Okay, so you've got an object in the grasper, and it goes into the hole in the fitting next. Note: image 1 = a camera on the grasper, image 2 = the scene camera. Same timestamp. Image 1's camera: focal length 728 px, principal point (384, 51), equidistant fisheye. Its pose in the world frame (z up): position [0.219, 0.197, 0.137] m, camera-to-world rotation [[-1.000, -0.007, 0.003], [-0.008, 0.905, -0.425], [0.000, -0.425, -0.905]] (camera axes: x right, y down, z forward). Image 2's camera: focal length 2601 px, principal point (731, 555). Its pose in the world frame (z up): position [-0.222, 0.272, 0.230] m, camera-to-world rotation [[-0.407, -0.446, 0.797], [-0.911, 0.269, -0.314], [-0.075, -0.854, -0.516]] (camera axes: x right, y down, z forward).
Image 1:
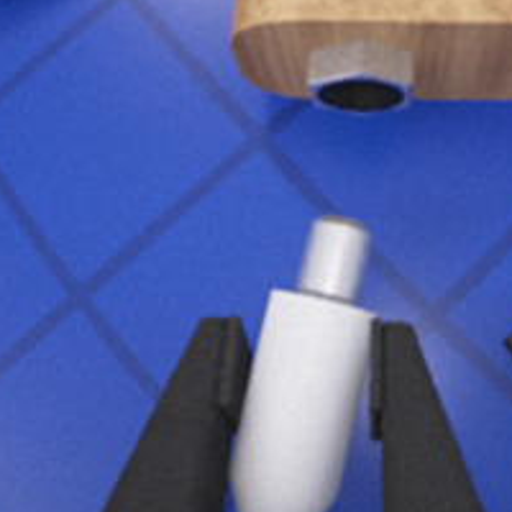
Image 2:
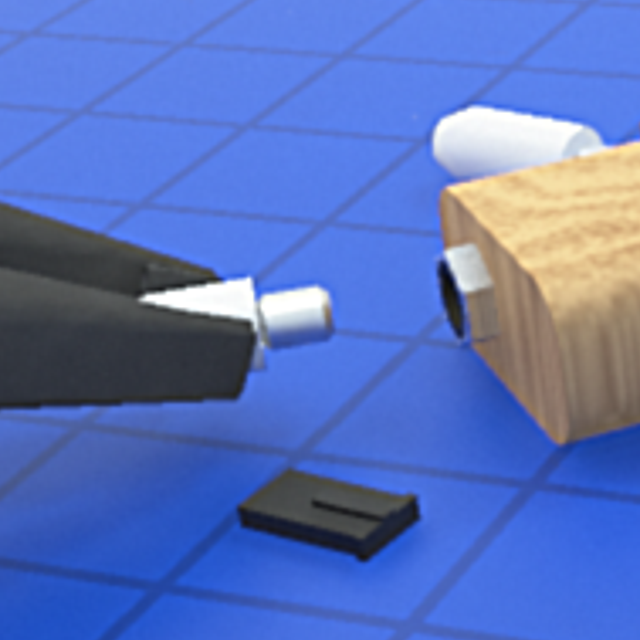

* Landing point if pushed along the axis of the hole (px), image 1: (348, 90)
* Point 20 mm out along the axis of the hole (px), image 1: (358, 206)
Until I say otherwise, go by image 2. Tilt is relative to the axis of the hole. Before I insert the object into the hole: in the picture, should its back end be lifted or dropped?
Dropped
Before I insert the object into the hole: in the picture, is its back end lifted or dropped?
Lifted
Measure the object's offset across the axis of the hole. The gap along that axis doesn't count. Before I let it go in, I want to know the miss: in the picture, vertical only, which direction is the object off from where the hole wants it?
Up
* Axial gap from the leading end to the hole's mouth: 23.2 mm
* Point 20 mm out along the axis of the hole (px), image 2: (352, 324)
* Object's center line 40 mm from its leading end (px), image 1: (288, 459)
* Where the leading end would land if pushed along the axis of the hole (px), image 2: (446, 283)
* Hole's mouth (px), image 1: (360, 96)
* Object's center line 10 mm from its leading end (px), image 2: (279, 321)
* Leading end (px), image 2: (331, 312)
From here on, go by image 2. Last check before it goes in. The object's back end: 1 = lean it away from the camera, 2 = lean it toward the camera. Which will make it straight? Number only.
2
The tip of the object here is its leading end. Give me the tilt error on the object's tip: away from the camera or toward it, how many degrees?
Toward the camera, 11°
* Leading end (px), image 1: (344, 222)
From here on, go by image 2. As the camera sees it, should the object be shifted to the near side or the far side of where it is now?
the near side
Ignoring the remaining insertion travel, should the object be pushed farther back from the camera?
No.
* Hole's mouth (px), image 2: (451, 299)
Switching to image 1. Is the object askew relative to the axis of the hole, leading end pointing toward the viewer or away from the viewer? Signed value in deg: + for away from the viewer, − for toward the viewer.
-1
